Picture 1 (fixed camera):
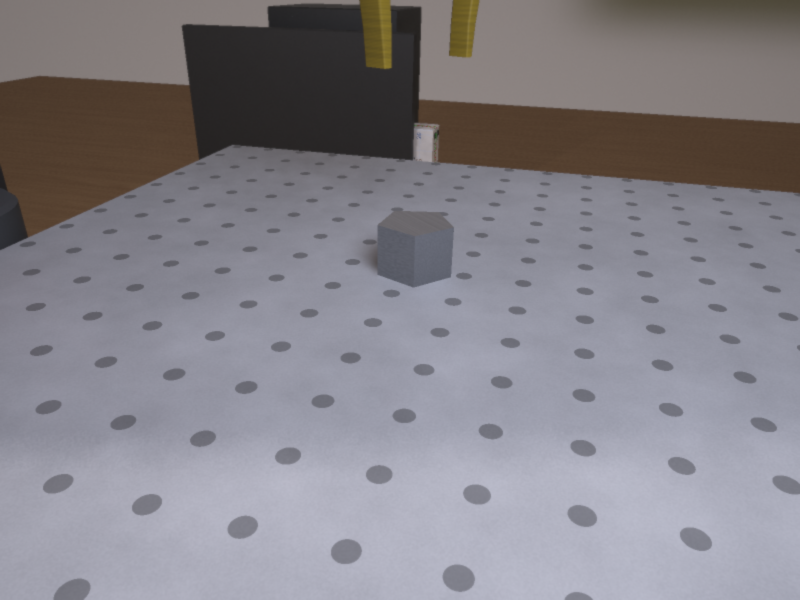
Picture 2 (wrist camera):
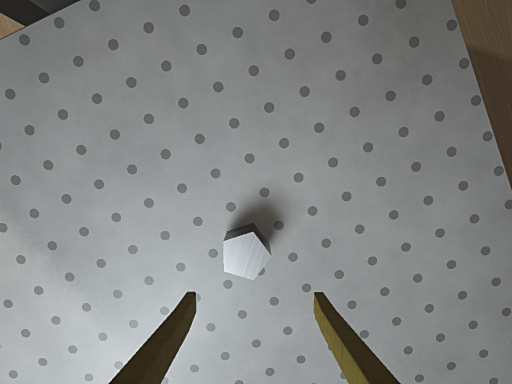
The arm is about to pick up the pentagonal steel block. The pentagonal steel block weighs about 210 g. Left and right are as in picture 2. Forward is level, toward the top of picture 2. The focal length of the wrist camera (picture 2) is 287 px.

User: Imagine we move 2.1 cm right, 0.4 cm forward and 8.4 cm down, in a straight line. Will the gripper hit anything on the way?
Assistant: Yes.

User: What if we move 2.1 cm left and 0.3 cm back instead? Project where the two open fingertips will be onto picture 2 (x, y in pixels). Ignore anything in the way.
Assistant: (153, 307) and (271, 307)

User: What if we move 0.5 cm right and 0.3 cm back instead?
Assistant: (206, 307) and (323, 307)
